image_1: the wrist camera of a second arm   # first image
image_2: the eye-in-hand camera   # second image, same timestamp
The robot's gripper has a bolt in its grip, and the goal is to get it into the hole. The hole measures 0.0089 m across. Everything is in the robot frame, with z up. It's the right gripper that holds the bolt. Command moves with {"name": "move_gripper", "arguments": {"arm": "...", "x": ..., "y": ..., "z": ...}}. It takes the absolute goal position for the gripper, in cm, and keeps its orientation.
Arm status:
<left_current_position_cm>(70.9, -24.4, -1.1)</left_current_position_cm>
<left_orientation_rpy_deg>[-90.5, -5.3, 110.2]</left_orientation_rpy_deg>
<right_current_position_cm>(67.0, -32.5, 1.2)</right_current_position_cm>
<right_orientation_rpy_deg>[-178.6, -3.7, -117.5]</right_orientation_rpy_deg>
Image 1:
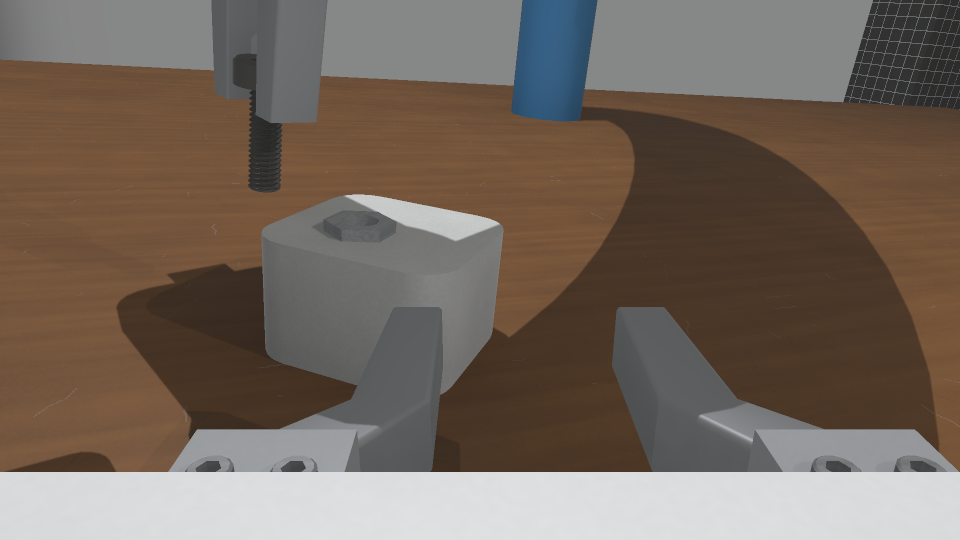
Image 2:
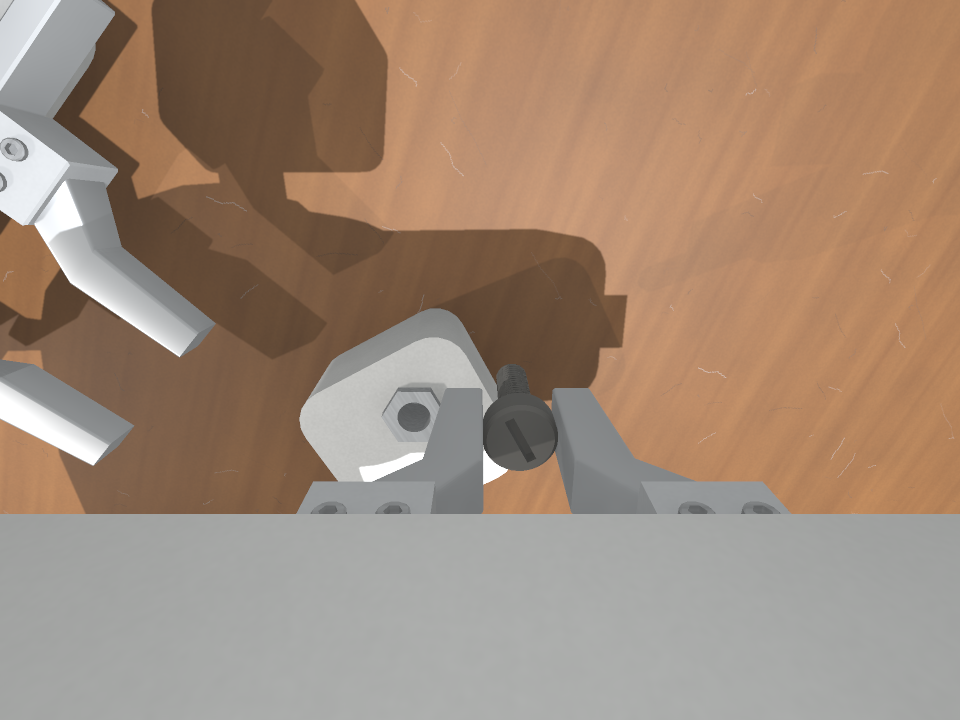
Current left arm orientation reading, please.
[-90.5, -5.3, 110.2]

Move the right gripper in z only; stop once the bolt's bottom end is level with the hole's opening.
{"name": "move_gripper", "arguments": {"arm": "right", "x": 67.0, "y": -32.5, "z": 0.9}}
